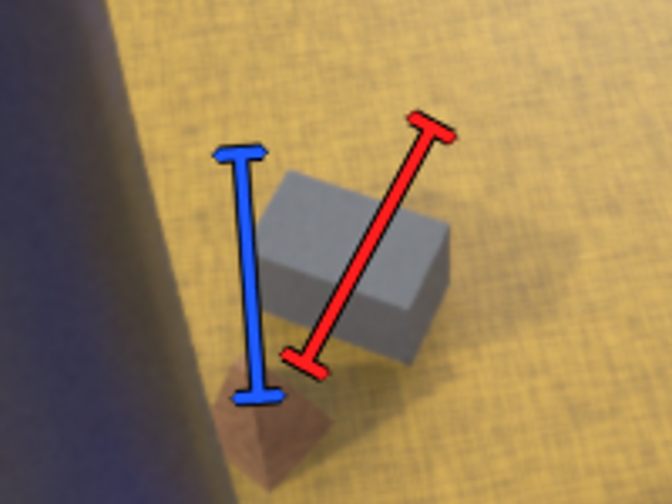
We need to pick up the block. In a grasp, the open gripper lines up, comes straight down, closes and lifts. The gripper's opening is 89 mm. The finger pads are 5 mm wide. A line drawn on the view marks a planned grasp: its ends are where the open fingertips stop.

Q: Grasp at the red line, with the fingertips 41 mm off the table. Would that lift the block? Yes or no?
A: No
